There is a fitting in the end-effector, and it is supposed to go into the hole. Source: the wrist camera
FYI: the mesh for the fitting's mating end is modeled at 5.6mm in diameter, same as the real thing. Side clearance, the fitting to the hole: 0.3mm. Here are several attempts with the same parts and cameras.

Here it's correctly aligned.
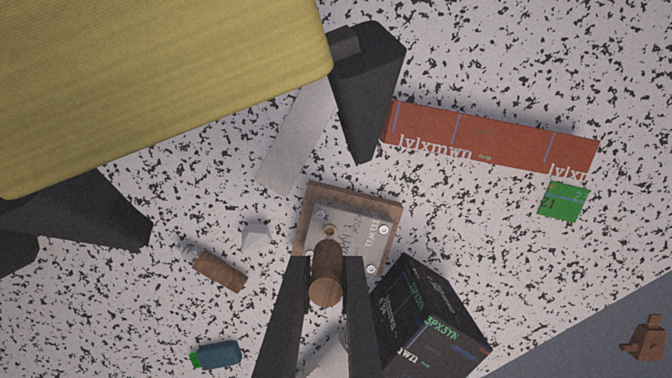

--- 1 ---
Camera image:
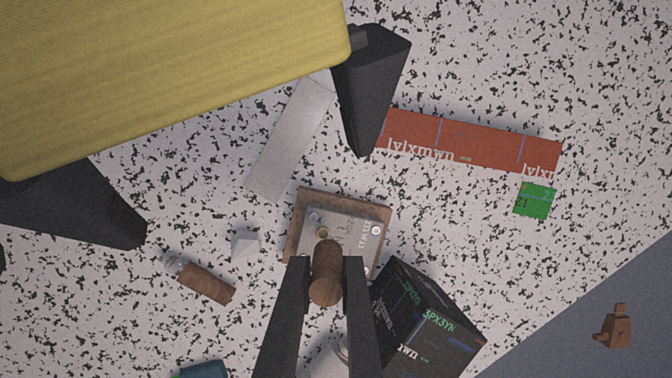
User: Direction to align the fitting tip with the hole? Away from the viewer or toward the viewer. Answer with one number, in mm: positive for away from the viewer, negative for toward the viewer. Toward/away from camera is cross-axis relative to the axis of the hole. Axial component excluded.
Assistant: 0
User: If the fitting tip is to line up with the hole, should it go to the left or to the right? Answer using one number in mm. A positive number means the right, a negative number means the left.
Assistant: -3
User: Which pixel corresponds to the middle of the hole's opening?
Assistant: (323, 234)
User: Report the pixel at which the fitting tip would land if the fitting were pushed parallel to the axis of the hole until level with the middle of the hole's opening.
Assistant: (327, 232)

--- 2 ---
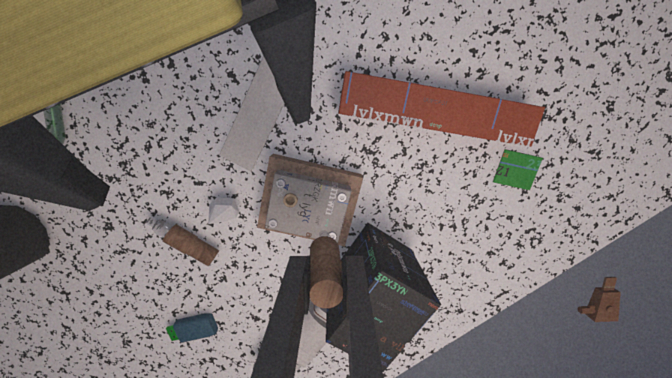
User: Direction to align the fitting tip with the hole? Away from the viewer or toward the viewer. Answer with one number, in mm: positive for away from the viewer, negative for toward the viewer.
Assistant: -7
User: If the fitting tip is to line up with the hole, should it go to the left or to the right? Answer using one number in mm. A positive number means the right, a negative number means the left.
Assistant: -26
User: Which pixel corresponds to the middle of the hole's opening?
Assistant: (290, 200)
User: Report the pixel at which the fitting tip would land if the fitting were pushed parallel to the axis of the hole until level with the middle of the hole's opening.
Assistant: (324, 219)

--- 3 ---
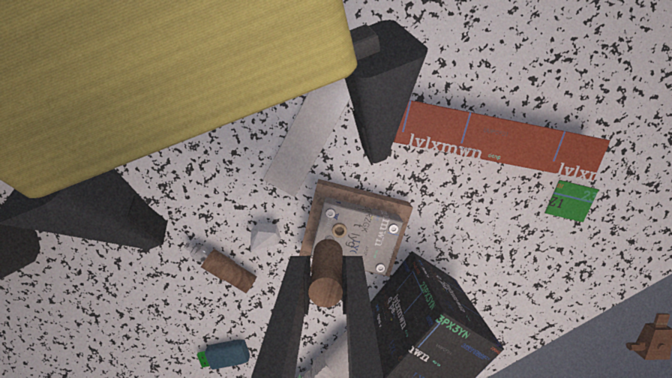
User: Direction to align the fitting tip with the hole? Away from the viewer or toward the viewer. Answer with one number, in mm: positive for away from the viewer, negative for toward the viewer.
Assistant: 0
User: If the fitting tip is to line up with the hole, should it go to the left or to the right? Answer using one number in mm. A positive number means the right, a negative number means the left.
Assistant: 6
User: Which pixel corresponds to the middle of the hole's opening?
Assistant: (339, 231)
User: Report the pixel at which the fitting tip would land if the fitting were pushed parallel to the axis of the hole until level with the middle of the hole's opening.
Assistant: (329, 231)

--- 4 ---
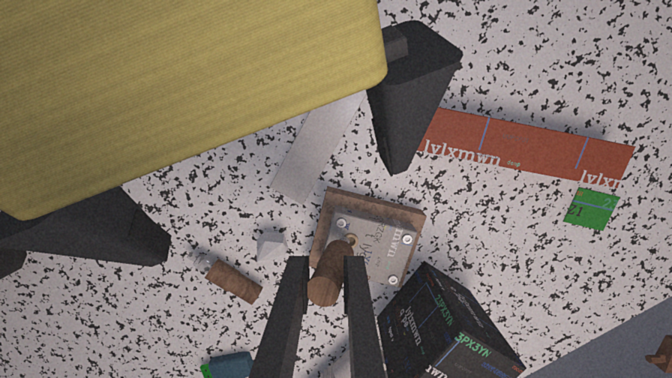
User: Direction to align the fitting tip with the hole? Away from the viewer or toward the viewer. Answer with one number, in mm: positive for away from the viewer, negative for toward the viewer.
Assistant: 2
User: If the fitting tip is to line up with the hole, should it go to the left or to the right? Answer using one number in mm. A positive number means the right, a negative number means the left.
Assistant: 3
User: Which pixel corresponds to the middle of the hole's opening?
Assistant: (350, 241)
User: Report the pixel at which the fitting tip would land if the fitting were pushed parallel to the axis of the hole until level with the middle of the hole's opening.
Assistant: (345, 239)
